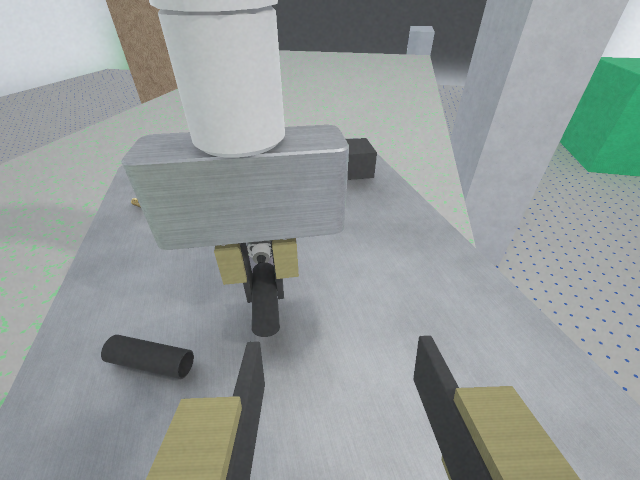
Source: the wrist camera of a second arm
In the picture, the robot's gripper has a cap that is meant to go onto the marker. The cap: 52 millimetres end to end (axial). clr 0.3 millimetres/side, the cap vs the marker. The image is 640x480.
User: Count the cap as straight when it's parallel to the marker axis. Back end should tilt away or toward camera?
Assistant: away
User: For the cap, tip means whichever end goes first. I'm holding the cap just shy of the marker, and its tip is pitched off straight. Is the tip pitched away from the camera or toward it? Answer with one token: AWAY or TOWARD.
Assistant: AWAY
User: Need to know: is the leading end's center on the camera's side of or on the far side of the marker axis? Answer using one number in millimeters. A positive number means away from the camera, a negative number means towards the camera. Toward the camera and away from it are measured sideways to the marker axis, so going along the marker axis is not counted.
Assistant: 0.0
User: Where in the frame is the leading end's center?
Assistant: (264, 270)
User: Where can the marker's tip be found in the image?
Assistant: (261, 263)
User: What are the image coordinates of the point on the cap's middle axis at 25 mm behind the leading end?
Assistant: (264, 295)
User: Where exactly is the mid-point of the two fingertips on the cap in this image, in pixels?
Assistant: (265, 291)
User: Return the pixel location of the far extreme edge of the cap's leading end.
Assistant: (264, 279)
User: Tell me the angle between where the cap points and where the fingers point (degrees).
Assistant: 88
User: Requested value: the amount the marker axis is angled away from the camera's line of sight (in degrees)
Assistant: 43
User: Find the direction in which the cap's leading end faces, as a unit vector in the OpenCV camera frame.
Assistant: [-0.16, -0.60, 0.79]
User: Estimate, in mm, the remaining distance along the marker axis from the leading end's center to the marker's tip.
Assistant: 7.5 mm
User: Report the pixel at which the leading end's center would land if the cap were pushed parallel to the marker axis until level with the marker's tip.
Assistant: (264, 263)
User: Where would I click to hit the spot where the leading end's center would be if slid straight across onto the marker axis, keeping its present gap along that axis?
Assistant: (261, 270)
